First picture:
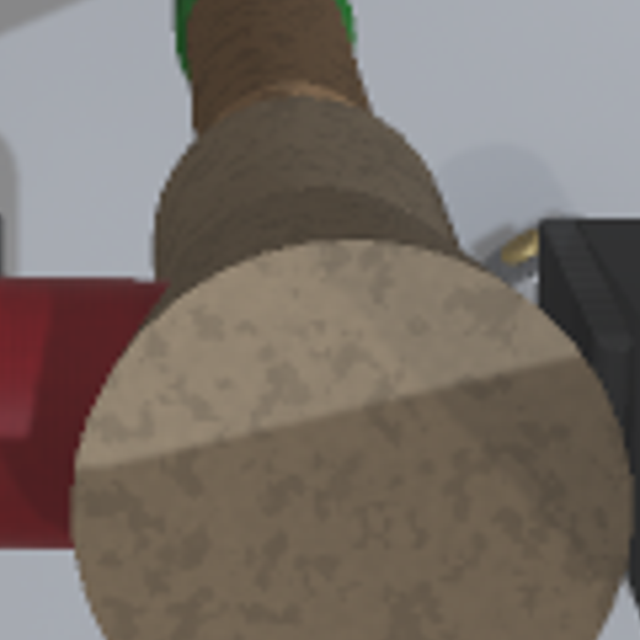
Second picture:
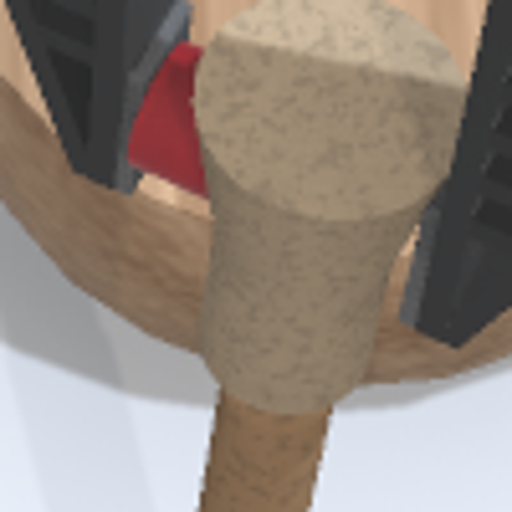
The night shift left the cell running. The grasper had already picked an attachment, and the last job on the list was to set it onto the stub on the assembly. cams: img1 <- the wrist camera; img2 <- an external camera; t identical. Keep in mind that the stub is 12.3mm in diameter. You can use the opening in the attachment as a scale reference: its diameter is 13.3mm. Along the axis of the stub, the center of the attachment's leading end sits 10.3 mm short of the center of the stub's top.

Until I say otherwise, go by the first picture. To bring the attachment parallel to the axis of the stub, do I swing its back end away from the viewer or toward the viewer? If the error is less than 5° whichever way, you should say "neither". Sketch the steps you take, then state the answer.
If it were straight, the attachment would be seen about 17° from end-on
It's seen about 17° from end-on
Its back end leans 17 - 17 = 0°
=> neither
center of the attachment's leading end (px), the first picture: (300, 239)
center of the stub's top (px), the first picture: (292, 176)
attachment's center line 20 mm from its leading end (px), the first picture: (319, 344)
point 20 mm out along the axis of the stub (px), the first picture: (310, 267)
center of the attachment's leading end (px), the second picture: (284, 339)
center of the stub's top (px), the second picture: (279, 380)
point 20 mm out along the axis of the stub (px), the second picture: (298, 283)
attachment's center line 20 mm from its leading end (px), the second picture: (304, 239)
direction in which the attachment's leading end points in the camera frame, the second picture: [0.01, 0.58, 0.81]
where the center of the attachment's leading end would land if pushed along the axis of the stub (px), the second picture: (274, 388)
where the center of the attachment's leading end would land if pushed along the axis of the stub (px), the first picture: (291, 193)
